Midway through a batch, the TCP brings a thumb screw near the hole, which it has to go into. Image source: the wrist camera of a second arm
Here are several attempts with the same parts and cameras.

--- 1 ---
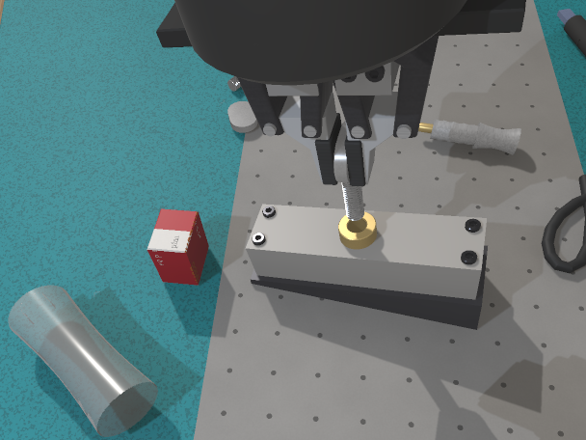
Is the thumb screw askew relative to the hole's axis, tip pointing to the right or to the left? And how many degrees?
0°
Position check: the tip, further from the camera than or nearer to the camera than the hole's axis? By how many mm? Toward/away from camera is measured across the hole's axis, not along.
0.0 mm
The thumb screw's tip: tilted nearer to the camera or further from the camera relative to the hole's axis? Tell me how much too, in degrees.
0°
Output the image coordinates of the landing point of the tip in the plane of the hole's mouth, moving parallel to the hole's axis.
(356, 224)

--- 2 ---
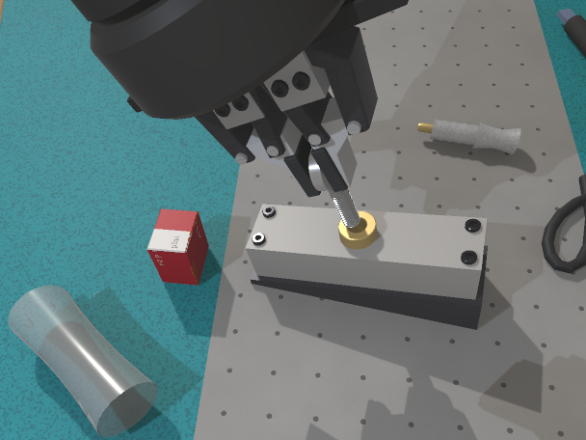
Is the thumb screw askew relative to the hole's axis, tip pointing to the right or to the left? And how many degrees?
12° right
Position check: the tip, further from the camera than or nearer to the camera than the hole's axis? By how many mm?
0.3 mm further
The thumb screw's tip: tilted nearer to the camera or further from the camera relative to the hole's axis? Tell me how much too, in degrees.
4° nearer
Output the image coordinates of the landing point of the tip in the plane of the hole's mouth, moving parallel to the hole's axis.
(352, 225)

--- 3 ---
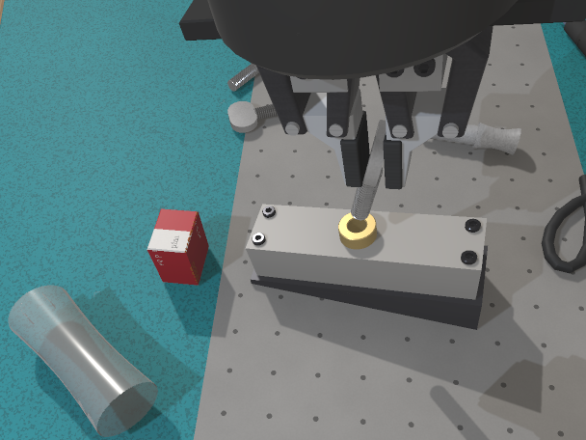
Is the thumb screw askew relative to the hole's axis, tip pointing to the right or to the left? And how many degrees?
14° left
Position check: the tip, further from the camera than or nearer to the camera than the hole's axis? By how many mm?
5.5 mm nearer
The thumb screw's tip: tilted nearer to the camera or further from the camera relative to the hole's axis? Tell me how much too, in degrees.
7° further
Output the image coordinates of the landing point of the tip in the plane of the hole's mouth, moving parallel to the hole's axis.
(362, 233)

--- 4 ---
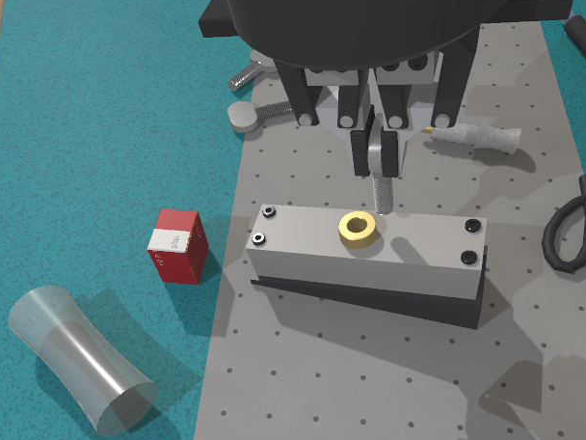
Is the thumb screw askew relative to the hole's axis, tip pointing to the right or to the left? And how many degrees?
0°
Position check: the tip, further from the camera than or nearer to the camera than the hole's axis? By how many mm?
2.6 mm further
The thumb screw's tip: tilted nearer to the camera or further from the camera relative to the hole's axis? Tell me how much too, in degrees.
3° nearer
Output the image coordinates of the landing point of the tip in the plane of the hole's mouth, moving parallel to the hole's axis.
(384, 216)

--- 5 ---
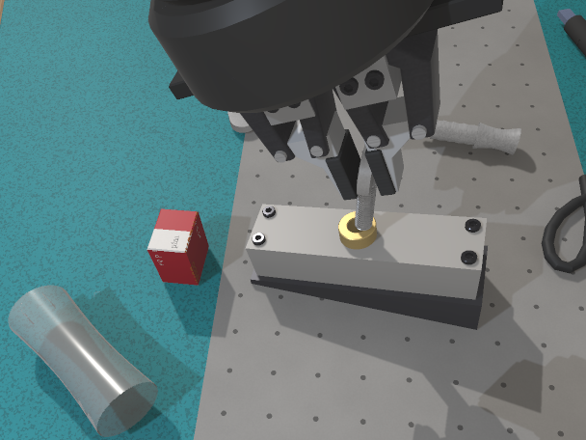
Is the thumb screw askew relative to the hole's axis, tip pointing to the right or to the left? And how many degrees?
8° left
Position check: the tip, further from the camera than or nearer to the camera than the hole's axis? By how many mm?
1.8 mm nearer
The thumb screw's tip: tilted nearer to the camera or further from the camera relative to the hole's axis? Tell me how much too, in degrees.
2° further
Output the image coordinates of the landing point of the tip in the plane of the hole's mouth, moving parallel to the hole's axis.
(363, 226)
